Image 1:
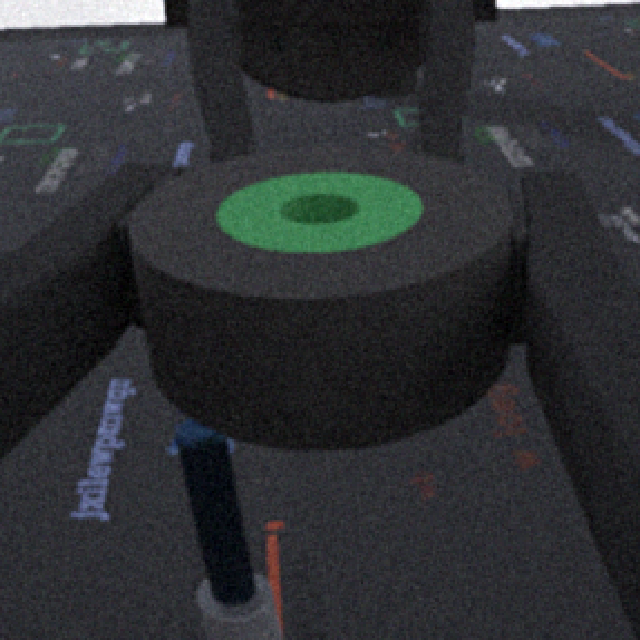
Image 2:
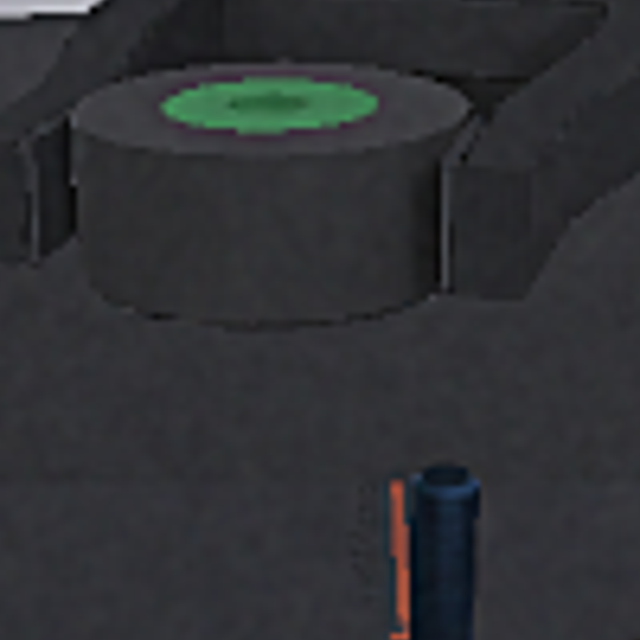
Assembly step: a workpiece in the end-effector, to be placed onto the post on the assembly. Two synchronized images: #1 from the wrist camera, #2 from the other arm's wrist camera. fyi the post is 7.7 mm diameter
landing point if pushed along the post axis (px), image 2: [275, 425]
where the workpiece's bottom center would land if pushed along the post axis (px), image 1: [342, 476]
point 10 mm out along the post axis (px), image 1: [190, 370]
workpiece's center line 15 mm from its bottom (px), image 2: [270, 136]
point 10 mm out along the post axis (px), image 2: [448, 394]
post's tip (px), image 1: [199, 427]
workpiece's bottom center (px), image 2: [272, 261]
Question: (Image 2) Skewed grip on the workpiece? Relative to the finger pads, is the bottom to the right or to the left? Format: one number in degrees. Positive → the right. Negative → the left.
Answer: 0.0
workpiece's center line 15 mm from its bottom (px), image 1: [321, 238]
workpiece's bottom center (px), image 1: [329, 347]
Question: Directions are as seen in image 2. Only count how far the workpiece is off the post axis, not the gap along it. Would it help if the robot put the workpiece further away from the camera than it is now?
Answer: No
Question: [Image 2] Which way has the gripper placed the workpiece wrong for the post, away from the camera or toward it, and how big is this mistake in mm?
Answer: Away from the camera, 13.4 mm.
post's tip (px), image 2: [445, 475]
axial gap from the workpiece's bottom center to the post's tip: 20.8 mm
